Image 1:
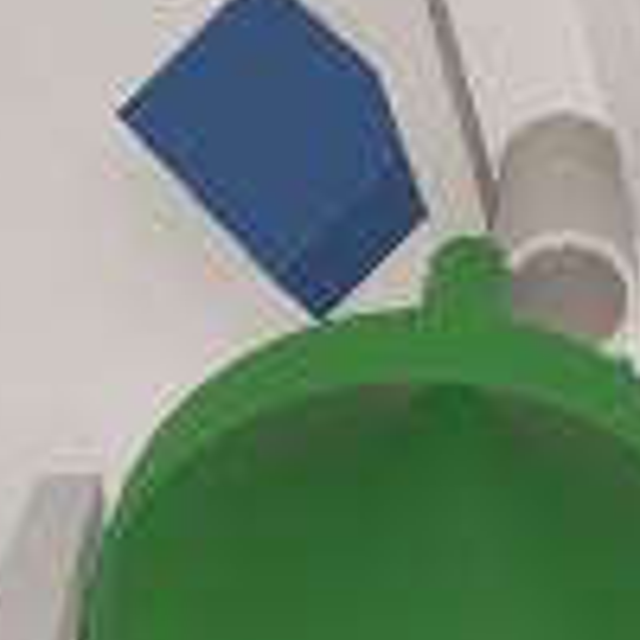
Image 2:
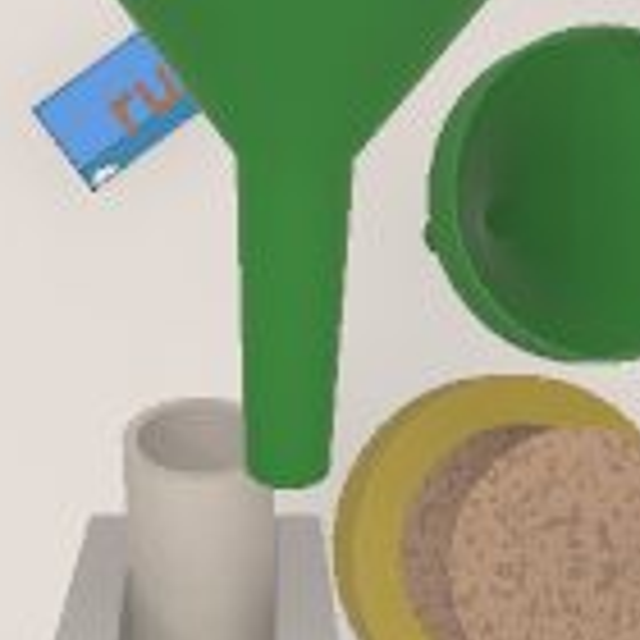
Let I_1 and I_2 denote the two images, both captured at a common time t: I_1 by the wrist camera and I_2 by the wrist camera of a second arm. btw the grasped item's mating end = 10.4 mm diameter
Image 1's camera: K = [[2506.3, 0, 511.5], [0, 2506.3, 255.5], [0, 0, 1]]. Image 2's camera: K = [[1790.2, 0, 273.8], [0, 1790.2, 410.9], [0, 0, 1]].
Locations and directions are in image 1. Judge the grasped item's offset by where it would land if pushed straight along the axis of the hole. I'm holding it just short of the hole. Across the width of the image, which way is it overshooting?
To the left.

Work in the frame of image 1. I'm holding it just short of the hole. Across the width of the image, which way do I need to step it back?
To the right.

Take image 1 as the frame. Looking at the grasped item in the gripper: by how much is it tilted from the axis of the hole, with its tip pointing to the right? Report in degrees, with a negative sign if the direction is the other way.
1.1

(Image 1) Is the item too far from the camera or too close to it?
Too close to the camera, by 3 mm.

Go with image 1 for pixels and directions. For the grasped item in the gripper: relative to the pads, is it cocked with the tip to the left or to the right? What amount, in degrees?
Right, 2.1°

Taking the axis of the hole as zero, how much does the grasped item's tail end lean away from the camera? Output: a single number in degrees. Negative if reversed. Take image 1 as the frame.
-0.6
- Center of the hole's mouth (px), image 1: [567, 300]
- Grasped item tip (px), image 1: [469, 274]
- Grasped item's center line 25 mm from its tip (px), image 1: [457, 386]
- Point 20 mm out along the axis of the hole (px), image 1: [569, 391]
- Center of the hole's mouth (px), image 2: [198, 437]
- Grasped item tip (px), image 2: [287, 464]
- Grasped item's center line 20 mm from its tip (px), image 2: [292, 284]
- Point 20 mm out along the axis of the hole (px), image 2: [193, 258]
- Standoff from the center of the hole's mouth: 0 mm
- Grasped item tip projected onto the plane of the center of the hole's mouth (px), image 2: [287, 466]
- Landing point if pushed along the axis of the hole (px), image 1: [469, 273]
